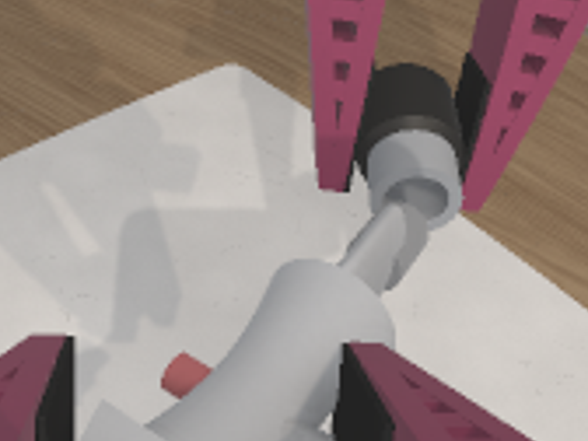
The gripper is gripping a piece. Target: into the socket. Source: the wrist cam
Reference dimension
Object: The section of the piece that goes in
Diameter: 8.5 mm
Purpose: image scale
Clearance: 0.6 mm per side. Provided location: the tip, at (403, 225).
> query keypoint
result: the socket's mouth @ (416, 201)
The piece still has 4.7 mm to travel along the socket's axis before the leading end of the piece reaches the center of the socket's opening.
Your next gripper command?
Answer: Tilt the piece's rear end 27° right and 14° farther from the camera, pivoting on its tip. Move the piece 2.3 mm right. Then guide it straight in.
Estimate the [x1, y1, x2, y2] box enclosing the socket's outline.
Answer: [383, 178, 448, 224]
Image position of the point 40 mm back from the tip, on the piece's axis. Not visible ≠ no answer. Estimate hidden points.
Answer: (250, 418)
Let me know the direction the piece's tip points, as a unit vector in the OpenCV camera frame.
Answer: [0.61, -0.58, 0.55]
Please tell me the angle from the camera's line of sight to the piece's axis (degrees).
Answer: 43°
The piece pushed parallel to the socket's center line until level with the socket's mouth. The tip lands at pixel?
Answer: (400, 202)
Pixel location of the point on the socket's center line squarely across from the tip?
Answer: (419, 225)
